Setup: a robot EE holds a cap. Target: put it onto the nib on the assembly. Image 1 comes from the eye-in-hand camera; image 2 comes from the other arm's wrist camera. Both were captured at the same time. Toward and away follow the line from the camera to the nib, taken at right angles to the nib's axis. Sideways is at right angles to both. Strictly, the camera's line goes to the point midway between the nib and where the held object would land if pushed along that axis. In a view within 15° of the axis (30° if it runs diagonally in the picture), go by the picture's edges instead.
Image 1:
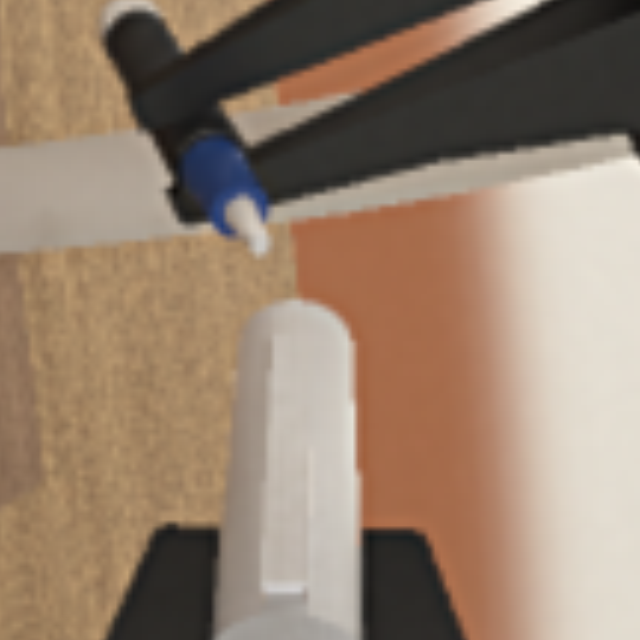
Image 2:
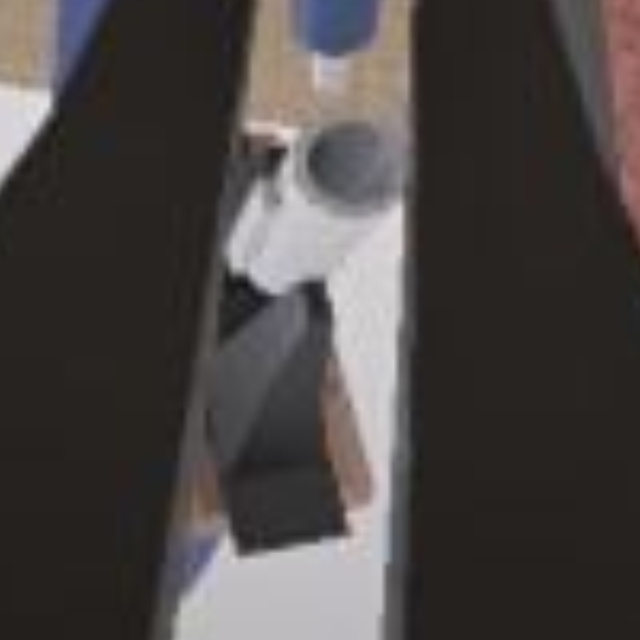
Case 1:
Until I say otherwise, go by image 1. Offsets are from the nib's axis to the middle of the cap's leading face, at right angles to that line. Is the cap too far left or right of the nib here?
left
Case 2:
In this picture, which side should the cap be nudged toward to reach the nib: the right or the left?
It should be nudged toward the right.
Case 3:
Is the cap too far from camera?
Yes
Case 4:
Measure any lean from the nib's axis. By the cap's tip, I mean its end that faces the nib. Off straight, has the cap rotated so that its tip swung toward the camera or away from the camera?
Away from the camera
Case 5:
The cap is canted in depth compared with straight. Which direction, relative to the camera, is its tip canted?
Away from the camera
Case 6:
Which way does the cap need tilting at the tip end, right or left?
Left
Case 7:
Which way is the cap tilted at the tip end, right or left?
Right
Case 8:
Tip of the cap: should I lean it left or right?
Left.
